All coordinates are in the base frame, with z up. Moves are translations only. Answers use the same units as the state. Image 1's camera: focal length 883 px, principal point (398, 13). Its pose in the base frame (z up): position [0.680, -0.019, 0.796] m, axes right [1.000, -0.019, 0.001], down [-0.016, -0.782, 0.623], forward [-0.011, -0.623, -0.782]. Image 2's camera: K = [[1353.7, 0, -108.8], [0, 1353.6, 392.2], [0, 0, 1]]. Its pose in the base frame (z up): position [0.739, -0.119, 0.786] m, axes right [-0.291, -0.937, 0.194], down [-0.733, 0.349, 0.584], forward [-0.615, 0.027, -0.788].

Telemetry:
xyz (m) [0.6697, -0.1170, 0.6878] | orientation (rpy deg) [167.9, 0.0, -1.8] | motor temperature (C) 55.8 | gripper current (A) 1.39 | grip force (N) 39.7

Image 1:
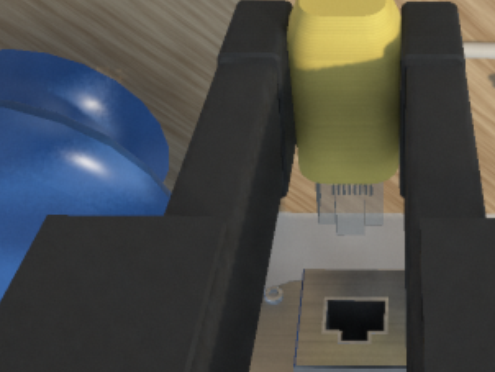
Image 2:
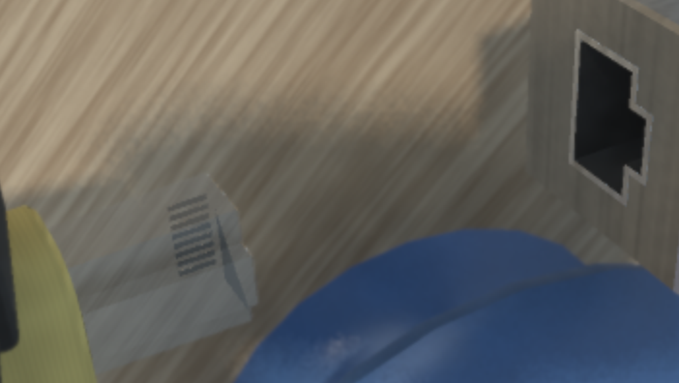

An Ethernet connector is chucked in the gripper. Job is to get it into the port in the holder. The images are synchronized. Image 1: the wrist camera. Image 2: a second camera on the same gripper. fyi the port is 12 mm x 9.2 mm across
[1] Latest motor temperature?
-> 55.8 C
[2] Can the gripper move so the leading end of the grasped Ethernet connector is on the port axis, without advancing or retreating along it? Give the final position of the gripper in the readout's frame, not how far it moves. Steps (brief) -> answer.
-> Now at [0.6697, -0.1170, 0.6878]
Move by [0.0001, 0.0000, 0.0000]
x: 0.6697 + 0.0001 = 0.6698
y: -0.1170 + 0.0000 = -0.1170
z: 0.6878 + 0.0000 = 0.6878
Answer: [0.6698, -0.1170, 0.6878]
